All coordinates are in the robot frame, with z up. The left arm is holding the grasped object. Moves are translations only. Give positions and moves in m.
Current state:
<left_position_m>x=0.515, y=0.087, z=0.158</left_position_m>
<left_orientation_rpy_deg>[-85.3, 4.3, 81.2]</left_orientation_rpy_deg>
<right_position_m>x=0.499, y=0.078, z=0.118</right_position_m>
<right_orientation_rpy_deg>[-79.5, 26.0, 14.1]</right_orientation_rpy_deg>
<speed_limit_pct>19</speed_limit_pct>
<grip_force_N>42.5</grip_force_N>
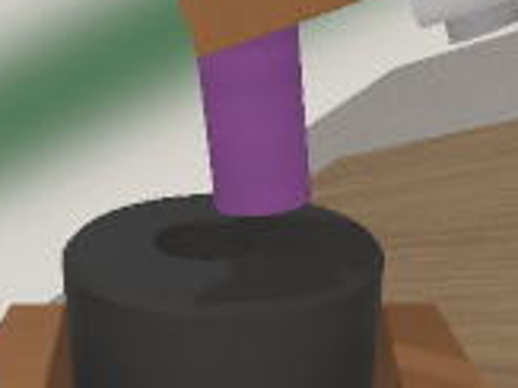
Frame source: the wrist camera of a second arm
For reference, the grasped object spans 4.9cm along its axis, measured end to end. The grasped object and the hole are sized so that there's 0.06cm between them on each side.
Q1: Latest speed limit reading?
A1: 19%

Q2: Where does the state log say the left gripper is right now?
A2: x=0.515, y=0.087, z=0.158
